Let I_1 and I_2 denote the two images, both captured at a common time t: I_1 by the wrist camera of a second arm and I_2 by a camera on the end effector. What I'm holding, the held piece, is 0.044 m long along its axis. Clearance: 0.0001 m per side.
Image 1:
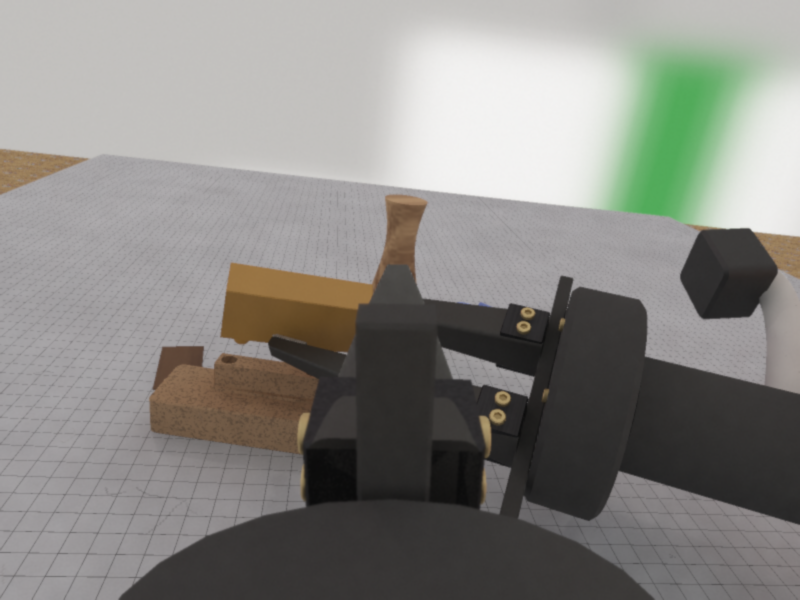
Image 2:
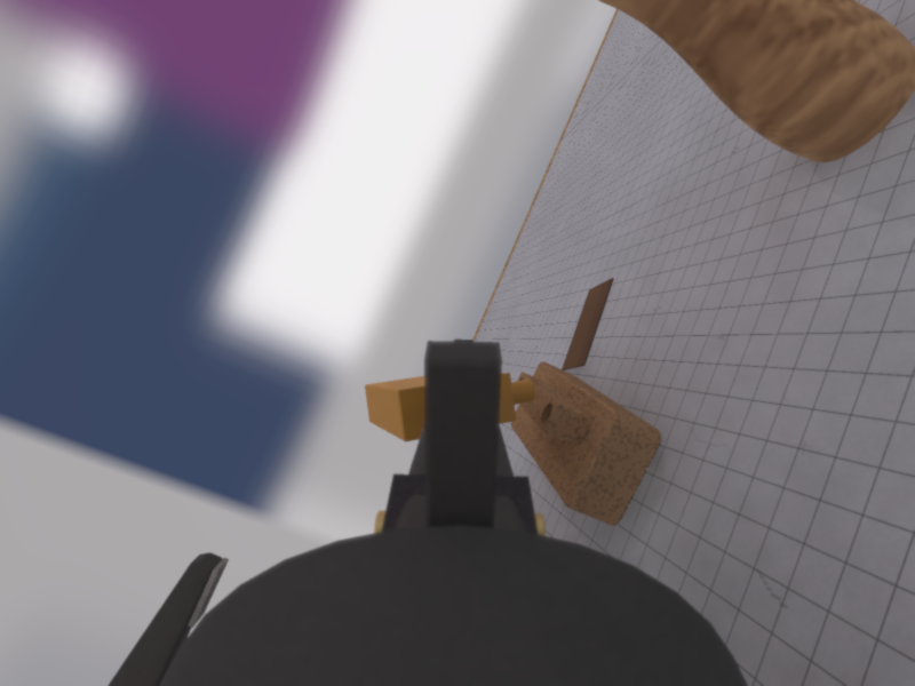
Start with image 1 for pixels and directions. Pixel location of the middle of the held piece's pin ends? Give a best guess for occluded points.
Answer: (286, 343)

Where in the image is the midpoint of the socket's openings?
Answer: (271, 365)

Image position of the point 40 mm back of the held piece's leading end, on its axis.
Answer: (301, 293)

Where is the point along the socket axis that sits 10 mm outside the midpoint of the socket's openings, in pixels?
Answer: (272, 346)

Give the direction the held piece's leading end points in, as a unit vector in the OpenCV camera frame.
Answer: [-0.31, 0.56, 0.77]

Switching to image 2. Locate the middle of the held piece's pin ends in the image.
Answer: (505, 388)

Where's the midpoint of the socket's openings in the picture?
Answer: (531, 398)

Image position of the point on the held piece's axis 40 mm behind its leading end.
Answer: (394, 406)

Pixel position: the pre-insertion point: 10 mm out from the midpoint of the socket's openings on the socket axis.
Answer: (507, 387)

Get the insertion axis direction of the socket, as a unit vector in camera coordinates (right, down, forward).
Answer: [0.90, 0.41, 0.18]

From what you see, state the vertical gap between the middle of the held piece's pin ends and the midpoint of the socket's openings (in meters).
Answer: 0.0124 m

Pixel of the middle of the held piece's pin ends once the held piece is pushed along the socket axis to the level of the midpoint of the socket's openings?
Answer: (536, 401)

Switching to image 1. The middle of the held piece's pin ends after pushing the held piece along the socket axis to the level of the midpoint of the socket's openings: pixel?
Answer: (284, 367)

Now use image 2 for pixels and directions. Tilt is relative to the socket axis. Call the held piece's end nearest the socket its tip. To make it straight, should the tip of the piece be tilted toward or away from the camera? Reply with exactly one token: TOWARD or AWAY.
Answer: TOWARD

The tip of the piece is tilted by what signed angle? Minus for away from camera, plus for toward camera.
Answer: -11.2°

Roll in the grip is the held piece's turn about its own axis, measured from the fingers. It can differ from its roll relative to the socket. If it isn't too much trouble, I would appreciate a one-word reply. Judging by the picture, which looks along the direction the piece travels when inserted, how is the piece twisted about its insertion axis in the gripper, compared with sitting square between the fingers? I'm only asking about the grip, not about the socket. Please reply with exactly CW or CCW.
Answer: CCW

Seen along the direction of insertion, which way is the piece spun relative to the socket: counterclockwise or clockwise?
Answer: It's spun counterclockwise.

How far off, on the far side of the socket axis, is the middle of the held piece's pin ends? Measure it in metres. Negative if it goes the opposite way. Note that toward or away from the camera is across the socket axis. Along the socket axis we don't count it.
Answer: -0.0063

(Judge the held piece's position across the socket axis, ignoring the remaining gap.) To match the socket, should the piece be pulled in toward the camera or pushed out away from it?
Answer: Pushed out

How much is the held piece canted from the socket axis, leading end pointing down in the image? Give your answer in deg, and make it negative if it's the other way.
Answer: -30.4

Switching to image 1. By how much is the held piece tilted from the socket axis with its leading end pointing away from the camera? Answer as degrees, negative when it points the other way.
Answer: 31.5

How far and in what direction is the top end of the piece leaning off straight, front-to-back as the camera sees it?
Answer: 31.5° toward the camera
